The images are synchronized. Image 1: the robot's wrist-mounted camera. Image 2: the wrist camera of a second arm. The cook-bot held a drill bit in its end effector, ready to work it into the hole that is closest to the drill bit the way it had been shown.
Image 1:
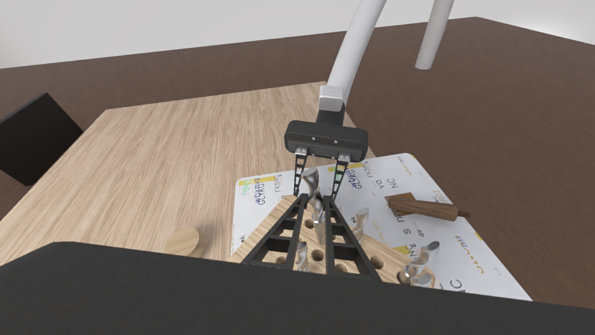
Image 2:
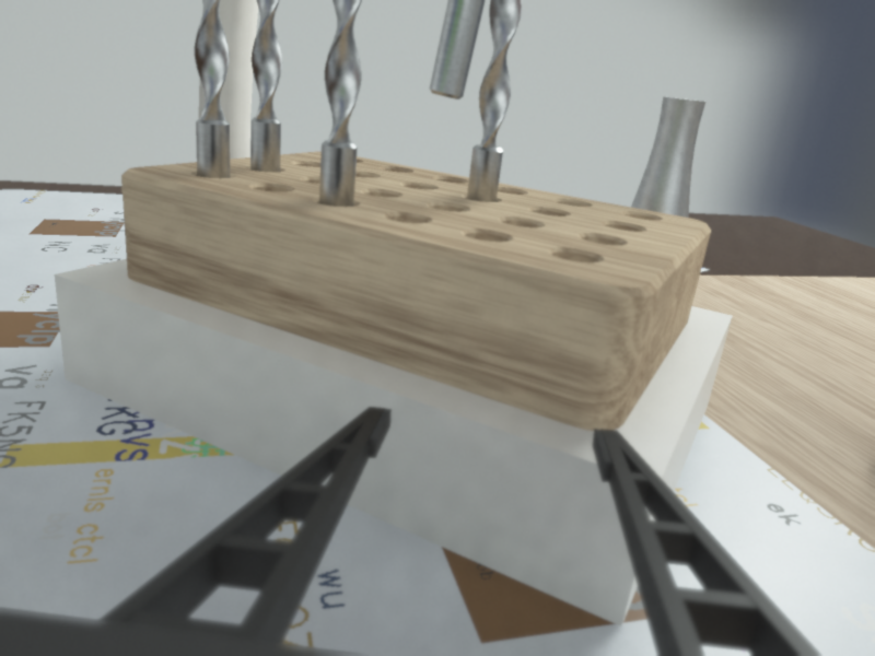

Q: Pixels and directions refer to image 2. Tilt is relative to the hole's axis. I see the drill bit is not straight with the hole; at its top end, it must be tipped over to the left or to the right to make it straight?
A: It must be tipped to the left.
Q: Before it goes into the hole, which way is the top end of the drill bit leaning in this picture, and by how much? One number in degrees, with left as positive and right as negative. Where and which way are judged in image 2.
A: -7°
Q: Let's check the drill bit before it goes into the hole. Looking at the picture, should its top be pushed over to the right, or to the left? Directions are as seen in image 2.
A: Left
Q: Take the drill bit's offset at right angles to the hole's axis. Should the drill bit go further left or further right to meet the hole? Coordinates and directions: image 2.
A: right
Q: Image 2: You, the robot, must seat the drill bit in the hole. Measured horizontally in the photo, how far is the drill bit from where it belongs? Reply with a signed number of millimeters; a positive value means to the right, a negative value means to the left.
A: -4 mm
